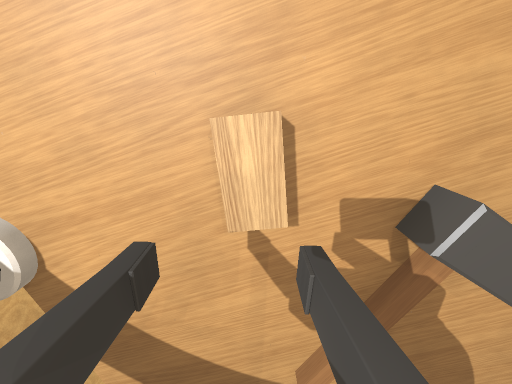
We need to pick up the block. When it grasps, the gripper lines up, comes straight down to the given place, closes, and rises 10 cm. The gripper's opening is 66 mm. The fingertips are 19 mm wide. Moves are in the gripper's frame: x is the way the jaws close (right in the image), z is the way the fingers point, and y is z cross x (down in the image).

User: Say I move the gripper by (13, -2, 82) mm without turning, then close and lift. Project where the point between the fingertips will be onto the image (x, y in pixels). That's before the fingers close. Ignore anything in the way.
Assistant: (254, 196)

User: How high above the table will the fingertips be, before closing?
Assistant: 17 mm

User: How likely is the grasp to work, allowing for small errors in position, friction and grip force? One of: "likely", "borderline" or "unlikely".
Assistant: likely

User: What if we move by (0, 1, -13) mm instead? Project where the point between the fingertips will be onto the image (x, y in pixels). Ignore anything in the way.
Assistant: (224, 284)

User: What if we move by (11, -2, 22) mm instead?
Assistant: (252, 234)

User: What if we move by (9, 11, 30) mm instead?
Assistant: (247, 245)

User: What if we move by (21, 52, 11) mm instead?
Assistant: (265, 322)

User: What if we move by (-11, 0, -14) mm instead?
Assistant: (198, 281)

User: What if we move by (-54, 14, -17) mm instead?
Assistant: (95, 312)

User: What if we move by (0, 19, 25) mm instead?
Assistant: (232, 261)

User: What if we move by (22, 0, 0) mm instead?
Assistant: (274, 262)
